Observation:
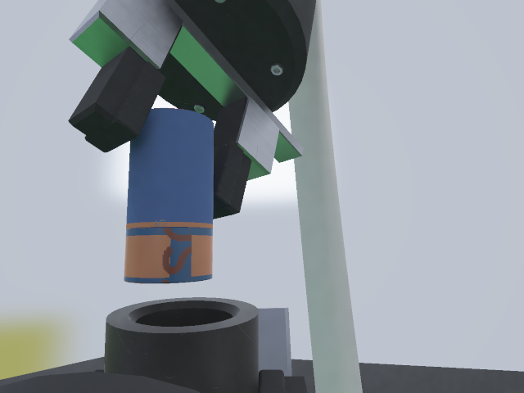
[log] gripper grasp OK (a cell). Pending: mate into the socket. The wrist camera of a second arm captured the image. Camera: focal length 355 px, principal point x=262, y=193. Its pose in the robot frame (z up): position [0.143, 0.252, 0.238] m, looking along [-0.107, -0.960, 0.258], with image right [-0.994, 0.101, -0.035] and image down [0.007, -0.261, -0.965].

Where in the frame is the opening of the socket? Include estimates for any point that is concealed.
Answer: x=185, y=311

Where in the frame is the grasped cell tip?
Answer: x=169, y=279

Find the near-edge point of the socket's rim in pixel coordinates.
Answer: x=186, y=324

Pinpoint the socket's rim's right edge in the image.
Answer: x=232, y=309

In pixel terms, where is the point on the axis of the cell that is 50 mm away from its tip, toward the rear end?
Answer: x=173, y=122

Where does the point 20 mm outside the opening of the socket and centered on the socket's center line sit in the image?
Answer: x=187, y=241

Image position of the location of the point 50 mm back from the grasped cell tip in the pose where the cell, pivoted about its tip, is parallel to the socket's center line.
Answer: x=173, y=119

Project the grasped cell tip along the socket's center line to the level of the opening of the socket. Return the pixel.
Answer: x=168, y=308

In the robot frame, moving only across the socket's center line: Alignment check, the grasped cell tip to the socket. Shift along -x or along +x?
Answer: -x

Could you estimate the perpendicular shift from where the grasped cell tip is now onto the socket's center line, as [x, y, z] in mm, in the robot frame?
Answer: [-5.6, 5.2, -1.0]

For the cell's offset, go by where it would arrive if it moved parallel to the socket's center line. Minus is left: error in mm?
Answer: -4.9 mm

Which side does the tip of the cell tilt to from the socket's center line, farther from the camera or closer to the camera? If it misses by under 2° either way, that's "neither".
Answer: Closer

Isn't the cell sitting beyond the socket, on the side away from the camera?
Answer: Yes

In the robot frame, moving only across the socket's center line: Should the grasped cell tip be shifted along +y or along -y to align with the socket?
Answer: +y

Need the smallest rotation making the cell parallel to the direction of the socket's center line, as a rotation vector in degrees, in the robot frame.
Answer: [-3, 0, 0]

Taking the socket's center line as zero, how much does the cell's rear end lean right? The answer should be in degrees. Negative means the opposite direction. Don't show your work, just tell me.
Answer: 0
